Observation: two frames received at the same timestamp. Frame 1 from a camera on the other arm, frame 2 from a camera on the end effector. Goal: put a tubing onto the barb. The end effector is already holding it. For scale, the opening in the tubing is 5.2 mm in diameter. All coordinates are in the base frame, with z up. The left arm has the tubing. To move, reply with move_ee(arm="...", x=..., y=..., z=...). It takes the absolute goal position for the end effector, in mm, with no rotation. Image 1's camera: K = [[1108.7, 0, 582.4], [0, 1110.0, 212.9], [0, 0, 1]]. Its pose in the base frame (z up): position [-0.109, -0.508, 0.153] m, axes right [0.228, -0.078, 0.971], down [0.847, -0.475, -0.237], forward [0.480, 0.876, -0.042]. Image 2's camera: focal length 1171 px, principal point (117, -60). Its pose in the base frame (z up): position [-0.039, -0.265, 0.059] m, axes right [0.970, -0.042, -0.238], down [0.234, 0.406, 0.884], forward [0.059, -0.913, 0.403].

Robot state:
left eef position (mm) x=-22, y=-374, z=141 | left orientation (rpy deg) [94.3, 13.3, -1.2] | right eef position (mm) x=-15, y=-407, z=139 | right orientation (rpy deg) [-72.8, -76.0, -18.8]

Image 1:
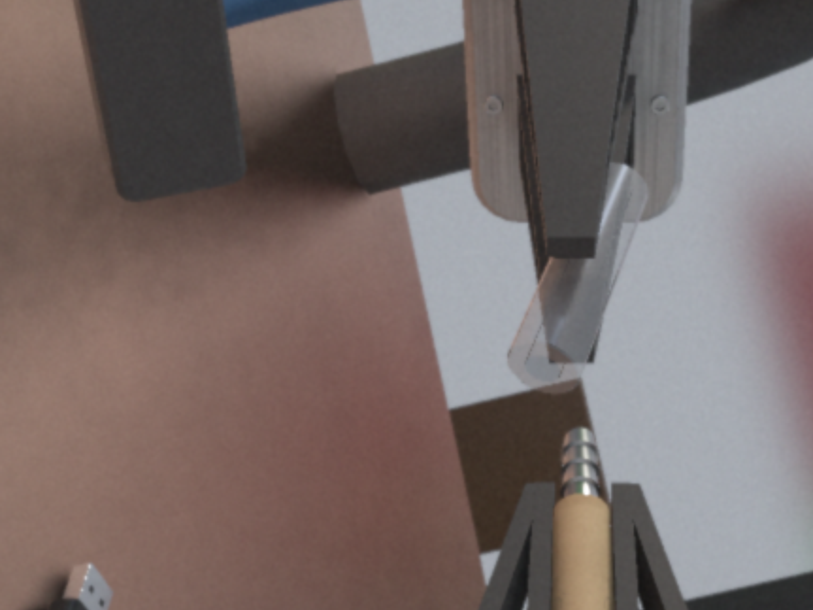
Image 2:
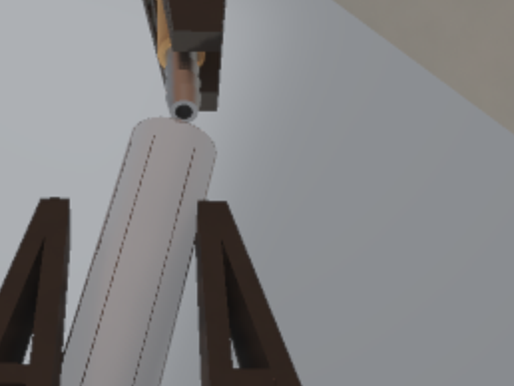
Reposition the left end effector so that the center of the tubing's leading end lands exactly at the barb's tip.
move_ee(arm="left", x=-20, y=-387, z=145)
